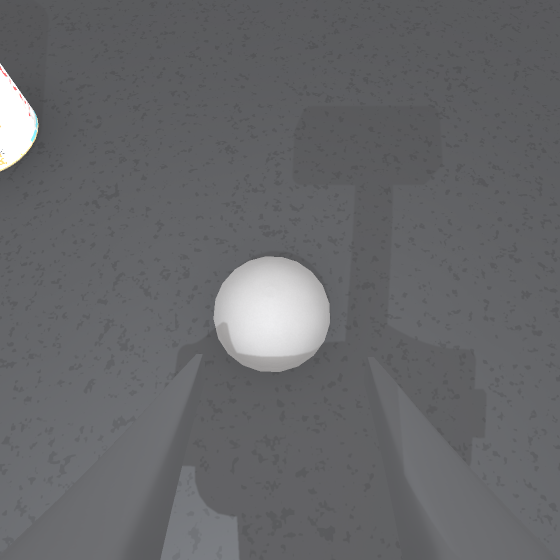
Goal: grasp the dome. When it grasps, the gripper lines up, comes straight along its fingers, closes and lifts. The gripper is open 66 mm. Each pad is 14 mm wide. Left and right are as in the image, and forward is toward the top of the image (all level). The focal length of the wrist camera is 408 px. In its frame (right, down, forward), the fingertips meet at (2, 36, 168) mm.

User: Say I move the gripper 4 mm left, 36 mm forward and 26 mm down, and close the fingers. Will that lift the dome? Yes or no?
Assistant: No

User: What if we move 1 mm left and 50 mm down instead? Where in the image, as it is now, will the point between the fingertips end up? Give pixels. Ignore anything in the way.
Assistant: (281, 387)

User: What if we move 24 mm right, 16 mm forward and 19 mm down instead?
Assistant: (335, 341)
